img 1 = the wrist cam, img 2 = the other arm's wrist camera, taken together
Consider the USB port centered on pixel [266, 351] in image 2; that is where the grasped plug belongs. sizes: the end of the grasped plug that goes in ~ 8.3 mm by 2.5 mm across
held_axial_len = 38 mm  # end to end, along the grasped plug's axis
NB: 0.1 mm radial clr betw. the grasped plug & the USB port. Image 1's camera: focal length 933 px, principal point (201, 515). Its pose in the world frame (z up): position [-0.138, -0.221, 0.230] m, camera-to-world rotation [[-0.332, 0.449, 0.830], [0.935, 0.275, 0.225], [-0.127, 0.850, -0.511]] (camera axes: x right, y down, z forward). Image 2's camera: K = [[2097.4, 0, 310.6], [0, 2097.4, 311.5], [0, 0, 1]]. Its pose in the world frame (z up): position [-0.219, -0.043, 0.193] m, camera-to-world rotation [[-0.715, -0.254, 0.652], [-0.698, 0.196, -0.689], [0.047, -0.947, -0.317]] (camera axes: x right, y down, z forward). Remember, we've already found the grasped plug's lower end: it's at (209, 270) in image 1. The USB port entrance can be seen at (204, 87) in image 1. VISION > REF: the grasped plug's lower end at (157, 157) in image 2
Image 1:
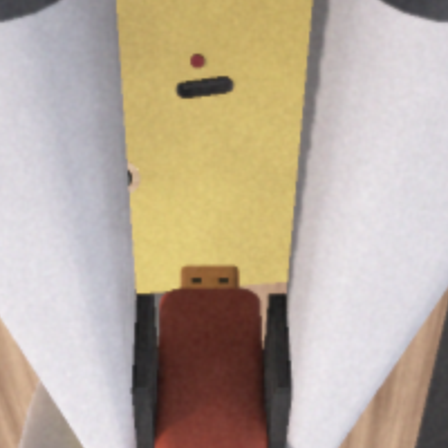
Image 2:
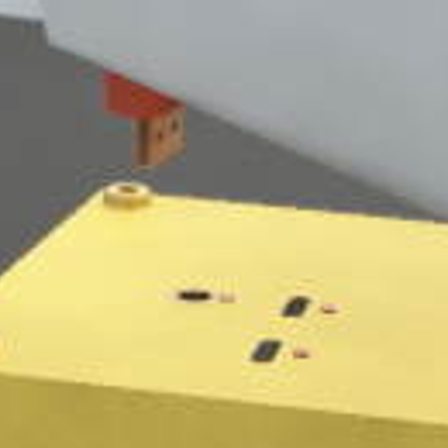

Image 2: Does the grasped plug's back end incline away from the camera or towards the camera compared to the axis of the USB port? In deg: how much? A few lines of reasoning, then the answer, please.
If it were straight, the grasped plug would be seen about 76° from end-on
It's seen about 69° from end-on
Its back end leans 76 - 69 = 7° towards the camera, so its tip points away from the camera
Final answer: 7° towards
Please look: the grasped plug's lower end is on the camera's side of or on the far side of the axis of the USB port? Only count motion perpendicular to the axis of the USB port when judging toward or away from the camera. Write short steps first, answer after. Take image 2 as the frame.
Image 2: tip at (157, 157), USB port at (266, 351)
Image 1: tip at (209, 270), USB port at (204, 87)
Let g be the gap along the axis, d the offset away from image 2's camera, and s the offset to the right in image 2
s ≈ -13.3 mm
In image 2 it looks 21.6 mm out along the axis: 0.94 g + 0.34 d + 0.01 s = 21.6
In image 1 it looks 5.9 mm across the axis (right is positive): -0.8 d - 0.6 s = 5.9
Solving: g = 22.2 mm, d = 2.6 mm
Final answer: far side
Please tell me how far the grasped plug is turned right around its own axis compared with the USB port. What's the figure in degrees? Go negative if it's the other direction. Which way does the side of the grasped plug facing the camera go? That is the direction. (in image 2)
-13
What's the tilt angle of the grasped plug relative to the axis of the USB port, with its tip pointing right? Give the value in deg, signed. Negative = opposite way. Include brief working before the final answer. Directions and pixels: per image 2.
Tip at (157, 157)
10 mm back along its center line: (156, 74)
If it were straight, that would be at (159, 71)
The difference has a component of 3.4 px left
At about 8.9 px/mm, that's 3.4 / 8.9 = 0.4 mm
Its back end leans asin(0.4 / 10) = 2° that way, so its tip points right
Final answer: 2
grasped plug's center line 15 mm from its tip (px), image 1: (210, 350)
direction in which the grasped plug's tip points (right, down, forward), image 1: [0.00, -0.85, 0.53]
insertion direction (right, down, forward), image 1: [0.13, -0.85, 0.51]
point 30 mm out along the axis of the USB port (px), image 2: (277, 99)
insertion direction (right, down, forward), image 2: [-0.05, 0.95, 0.32]
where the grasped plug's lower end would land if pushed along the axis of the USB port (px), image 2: (153, 339)
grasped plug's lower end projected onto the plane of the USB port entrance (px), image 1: (227, 166)
